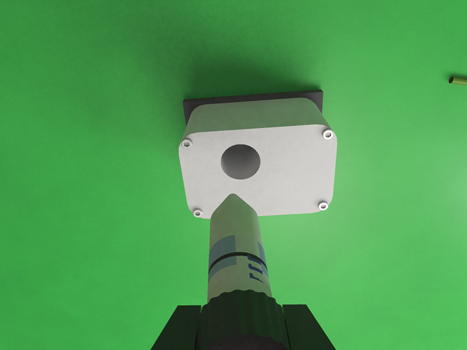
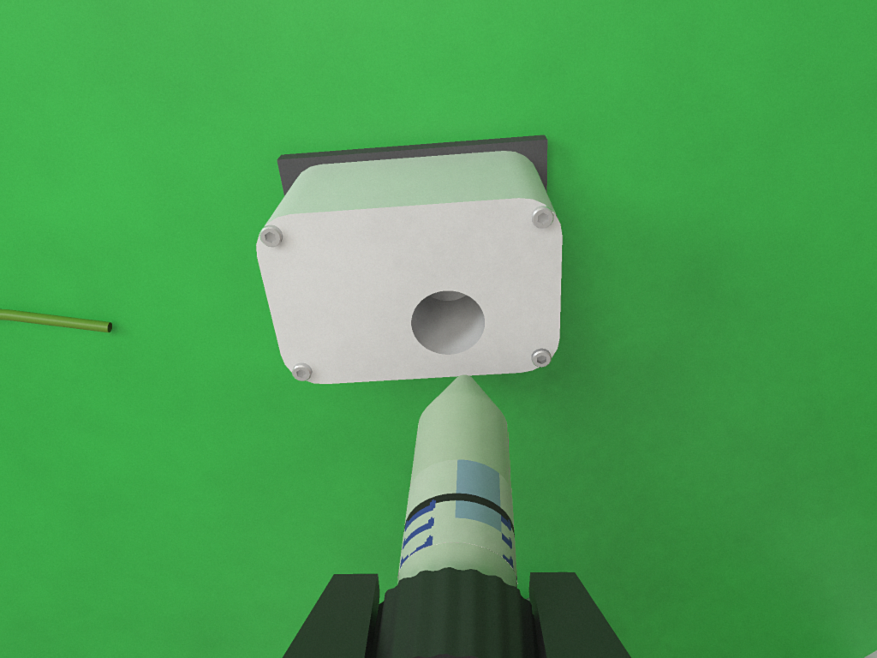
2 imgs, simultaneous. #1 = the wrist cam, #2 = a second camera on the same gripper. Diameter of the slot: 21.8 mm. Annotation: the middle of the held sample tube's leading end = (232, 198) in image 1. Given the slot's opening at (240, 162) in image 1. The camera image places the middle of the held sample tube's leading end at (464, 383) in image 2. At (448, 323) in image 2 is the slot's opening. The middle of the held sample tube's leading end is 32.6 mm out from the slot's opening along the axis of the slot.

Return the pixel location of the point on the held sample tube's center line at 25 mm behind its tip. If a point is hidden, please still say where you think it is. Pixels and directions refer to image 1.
(235, 232)
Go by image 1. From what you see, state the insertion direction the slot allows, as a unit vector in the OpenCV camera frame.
[0.01, -0.49, 0.87]
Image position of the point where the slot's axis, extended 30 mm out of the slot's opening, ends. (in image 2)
(448, 382)
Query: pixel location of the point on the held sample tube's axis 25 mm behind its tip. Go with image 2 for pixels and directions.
(462, 451)
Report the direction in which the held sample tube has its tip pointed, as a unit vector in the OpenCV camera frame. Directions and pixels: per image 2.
[0.06, -0.51, 0.86]
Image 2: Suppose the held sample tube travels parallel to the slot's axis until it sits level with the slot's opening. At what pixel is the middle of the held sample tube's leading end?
(461, 318)
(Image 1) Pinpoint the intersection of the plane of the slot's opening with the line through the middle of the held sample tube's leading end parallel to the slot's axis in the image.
(233, 165)
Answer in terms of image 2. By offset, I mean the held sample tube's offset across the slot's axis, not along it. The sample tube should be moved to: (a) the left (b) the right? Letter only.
a
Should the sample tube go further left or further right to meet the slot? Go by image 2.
left
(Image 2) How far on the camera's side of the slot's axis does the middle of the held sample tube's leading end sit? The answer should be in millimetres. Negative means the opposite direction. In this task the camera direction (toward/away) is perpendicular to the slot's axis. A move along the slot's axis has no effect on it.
2
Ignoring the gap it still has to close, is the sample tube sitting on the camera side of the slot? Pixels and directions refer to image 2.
Yes
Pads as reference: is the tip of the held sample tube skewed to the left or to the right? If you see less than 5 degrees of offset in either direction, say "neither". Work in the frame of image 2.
neither
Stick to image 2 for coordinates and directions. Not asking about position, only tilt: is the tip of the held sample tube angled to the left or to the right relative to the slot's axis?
Right
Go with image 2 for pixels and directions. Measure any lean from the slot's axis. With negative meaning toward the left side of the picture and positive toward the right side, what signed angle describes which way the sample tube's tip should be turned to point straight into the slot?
-3°
